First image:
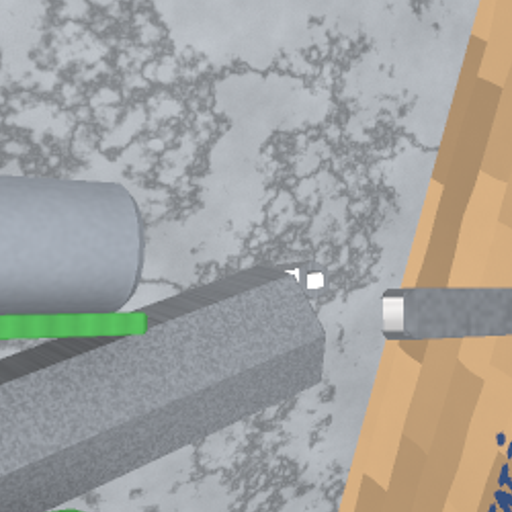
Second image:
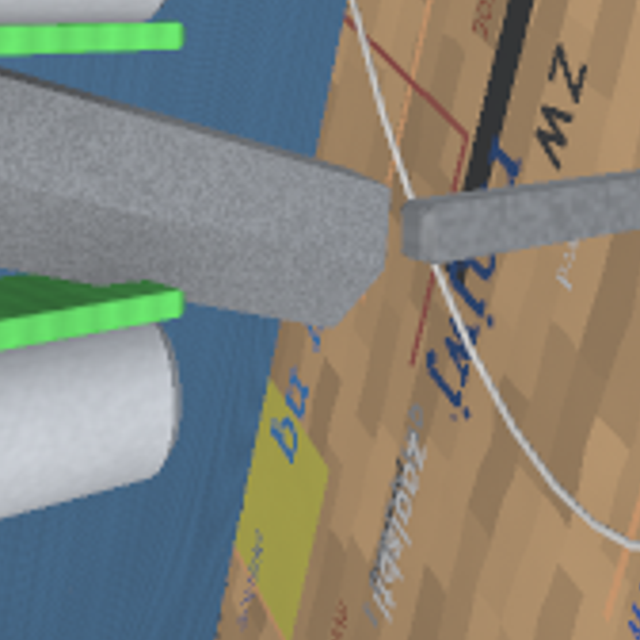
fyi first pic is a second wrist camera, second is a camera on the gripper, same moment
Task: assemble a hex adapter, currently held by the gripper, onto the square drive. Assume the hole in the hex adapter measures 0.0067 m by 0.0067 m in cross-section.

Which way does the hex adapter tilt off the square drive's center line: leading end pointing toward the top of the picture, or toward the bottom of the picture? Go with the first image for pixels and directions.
up
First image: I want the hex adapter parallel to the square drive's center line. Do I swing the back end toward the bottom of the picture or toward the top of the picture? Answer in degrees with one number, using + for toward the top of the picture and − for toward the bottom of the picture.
20
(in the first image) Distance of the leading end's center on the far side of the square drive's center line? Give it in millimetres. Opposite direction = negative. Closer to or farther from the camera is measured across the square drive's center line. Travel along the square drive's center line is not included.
6
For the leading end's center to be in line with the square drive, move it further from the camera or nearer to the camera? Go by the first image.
nearer
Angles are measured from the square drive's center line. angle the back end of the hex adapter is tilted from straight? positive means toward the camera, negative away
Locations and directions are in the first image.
-6°
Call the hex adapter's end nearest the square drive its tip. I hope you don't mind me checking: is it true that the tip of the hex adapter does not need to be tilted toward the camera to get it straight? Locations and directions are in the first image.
Yes
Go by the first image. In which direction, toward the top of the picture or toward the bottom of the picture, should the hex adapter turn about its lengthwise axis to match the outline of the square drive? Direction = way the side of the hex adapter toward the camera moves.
up
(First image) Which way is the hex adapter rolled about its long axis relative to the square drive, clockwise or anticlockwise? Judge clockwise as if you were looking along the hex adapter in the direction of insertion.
clockwise
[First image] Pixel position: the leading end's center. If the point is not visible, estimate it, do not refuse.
[291, 322]
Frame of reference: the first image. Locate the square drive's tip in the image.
[393, 314]
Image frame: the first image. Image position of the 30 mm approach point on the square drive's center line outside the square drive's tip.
[149, 320]
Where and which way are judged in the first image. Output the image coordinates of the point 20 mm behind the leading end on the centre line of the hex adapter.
[123, 392]
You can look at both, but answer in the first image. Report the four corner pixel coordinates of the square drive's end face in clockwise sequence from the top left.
[380, 293], [406, 292], [407, 335], [380, 335]
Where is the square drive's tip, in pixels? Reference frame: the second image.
[411, 232]
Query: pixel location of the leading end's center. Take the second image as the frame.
[344, 246]
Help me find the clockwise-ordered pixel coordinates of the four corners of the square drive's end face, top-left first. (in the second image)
[399, 205], [424, 210], [424, 260], [399, 255]
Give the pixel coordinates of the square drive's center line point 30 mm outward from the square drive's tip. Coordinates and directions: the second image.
[107, 278]
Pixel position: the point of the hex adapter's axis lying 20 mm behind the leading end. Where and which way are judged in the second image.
[149, 199]
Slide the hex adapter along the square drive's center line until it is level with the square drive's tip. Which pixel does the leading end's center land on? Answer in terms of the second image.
[439, 231]
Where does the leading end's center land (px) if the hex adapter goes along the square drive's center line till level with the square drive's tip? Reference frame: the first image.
[365, 320]
